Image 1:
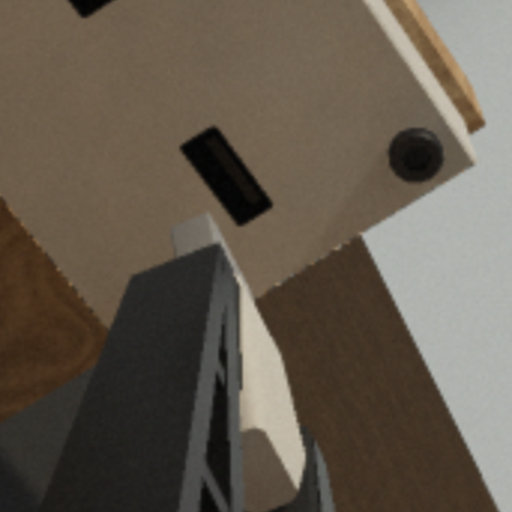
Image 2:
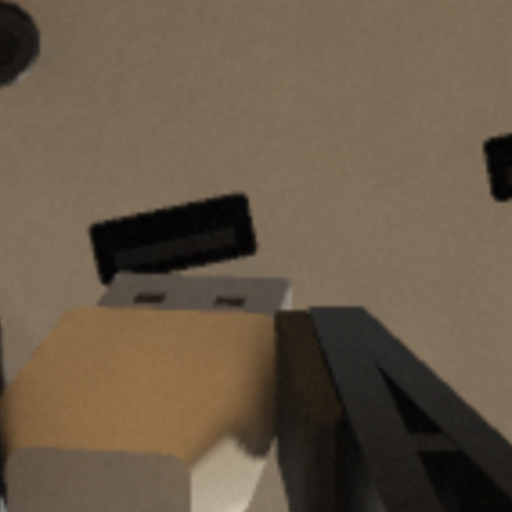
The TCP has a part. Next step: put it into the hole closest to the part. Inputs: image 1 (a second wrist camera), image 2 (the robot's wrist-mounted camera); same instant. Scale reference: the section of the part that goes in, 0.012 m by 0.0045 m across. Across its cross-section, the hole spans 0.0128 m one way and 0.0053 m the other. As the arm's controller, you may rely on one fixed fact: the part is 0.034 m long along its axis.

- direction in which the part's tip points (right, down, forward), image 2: [0.21, -0.30, 0.93]
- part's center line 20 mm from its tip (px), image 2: (147, 407)
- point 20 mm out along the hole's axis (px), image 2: (182, 304)
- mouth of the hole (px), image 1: (227, 176)
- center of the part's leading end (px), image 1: (211, 260)
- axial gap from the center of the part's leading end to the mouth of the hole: 25.2 mm
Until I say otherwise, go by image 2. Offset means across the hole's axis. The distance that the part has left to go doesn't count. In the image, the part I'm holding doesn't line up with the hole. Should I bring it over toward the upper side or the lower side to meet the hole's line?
lower
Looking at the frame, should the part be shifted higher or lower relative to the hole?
Lower
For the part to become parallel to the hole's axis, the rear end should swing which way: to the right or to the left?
right
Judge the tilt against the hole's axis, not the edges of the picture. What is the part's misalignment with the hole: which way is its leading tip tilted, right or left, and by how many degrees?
Right, 12 degrees
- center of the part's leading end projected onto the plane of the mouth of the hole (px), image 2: (190, 223)
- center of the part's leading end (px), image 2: (205, 306)
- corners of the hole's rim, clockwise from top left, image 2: (86, 224), (246, 190), (259, 254), (101, 288)
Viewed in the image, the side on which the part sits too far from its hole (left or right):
Right
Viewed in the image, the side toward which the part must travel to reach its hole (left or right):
Left
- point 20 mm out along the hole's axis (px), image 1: (226, 246)
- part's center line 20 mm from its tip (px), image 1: (235, 377)
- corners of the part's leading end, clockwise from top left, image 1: (168, 226), (208, 210), (251, 292), (213, 308)
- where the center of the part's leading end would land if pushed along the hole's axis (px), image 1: (213, 170)
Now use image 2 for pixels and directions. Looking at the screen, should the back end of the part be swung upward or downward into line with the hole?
upward
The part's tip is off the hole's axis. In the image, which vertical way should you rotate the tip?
Down
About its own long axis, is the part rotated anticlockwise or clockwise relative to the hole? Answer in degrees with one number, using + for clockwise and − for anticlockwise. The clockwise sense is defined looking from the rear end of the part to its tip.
+11
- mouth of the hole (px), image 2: (173, 239)
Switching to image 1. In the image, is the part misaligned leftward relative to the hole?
Yes
